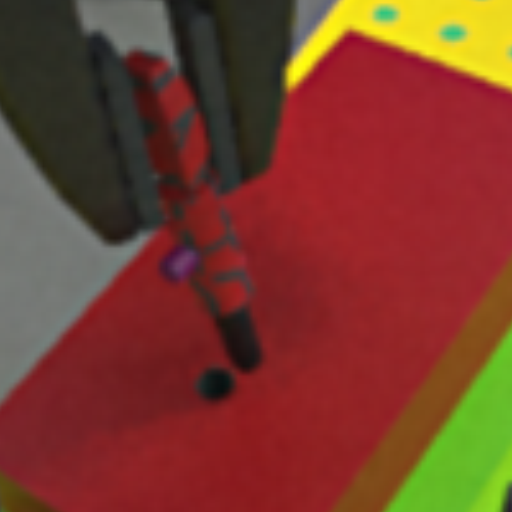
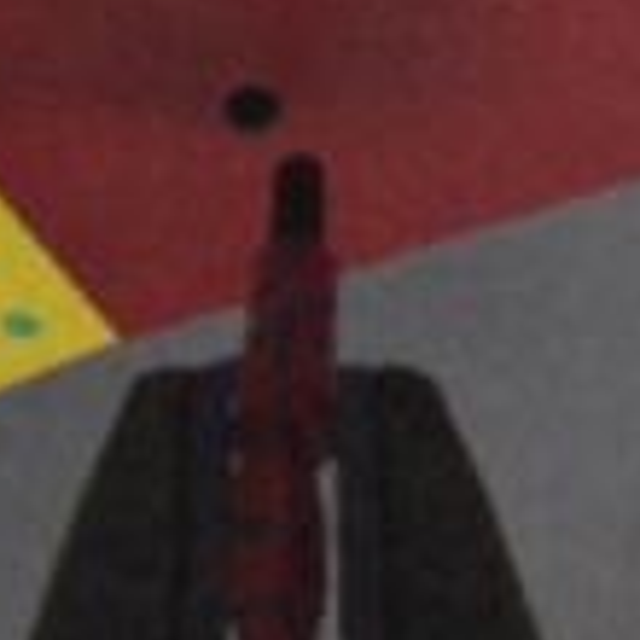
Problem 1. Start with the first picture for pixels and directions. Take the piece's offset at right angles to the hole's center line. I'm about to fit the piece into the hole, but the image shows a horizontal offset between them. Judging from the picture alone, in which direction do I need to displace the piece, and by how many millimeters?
Left, 4 mm.
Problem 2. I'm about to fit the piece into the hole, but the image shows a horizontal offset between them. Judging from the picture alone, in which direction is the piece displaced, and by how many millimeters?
Right, 4 mm.
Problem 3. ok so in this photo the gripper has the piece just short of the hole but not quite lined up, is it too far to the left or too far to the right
too far to the right
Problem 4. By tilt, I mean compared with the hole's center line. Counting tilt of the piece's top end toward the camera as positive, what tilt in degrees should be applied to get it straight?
6°
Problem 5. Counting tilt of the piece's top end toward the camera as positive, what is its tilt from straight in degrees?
-6°
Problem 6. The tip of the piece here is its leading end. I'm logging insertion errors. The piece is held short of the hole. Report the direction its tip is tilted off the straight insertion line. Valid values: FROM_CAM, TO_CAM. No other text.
TO_CAM
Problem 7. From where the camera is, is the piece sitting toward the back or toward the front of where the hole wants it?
front
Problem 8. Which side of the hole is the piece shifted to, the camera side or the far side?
The camera side, 1 mm.
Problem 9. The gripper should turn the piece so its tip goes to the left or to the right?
So the tip goes to the left.
